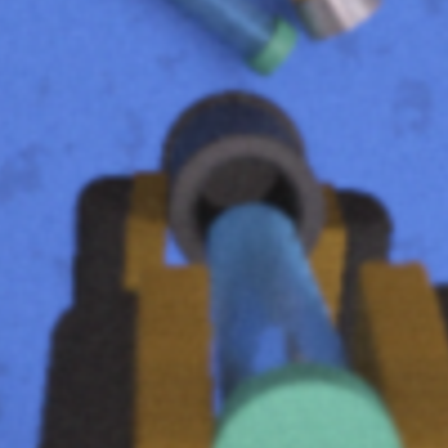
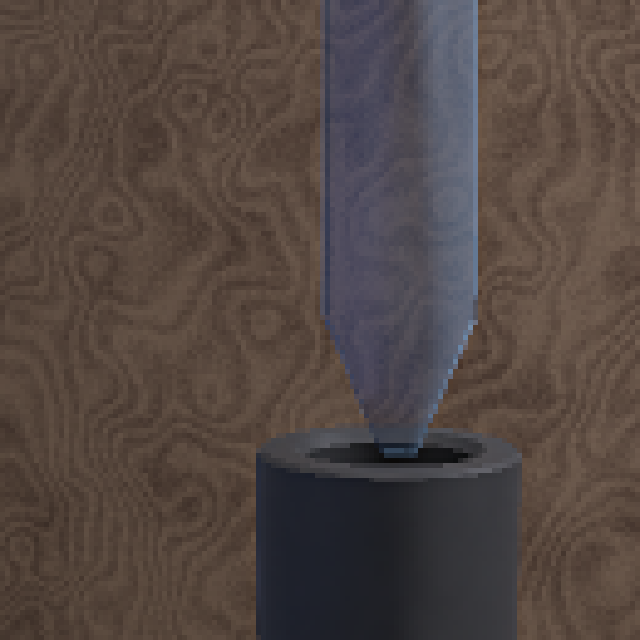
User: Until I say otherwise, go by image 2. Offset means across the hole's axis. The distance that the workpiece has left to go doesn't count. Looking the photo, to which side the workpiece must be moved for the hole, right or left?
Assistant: Left
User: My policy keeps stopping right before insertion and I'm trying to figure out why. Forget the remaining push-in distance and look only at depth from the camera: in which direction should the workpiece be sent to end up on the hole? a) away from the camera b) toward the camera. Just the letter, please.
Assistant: a
